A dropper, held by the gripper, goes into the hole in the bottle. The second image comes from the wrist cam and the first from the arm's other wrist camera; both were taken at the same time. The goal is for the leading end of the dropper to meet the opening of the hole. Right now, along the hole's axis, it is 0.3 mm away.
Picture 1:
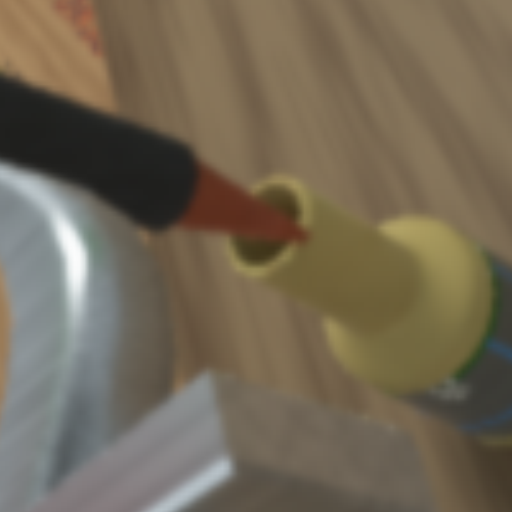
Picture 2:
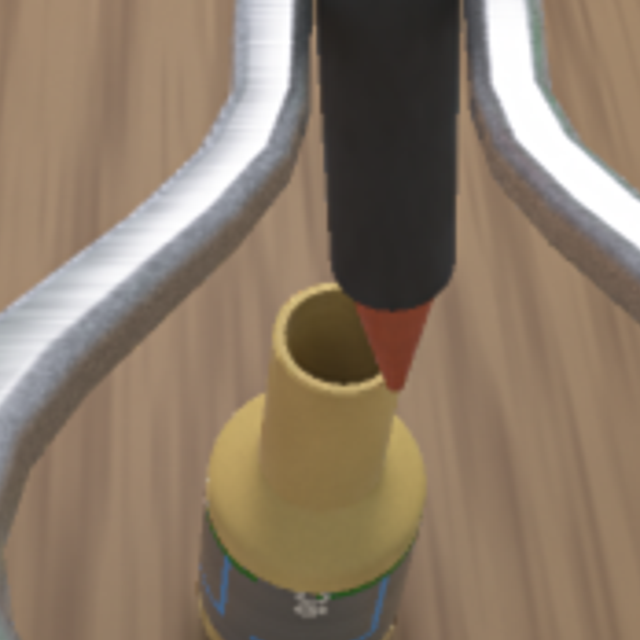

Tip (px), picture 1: (305, 236)
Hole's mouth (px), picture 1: (265, 224)
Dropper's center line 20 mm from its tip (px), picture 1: (190, 194)
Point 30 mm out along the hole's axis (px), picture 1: (111, 138)
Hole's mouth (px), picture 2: (341, 336)
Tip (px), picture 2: (395, 383)
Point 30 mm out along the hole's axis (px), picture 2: (370, 163)
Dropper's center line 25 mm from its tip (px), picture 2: (392, 252)
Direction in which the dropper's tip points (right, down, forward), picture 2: [0.01, 0.72, 0.70]
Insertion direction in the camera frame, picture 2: [-0.12, 0.75, 0.65]
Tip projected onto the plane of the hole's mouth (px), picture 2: (395, 385)
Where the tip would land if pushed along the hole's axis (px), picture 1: (306, 237)

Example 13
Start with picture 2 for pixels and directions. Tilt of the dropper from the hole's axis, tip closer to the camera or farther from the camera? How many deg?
4° farther

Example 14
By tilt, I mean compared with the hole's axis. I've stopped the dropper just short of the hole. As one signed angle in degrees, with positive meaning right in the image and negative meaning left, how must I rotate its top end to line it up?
7°

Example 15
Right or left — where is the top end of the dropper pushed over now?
It is pushed over to the left.

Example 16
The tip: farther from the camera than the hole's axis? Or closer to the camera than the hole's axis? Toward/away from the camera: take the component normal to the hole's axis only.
Closer

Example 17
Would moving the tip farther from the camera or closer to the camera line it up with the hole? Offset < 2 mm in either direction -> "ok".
Farther
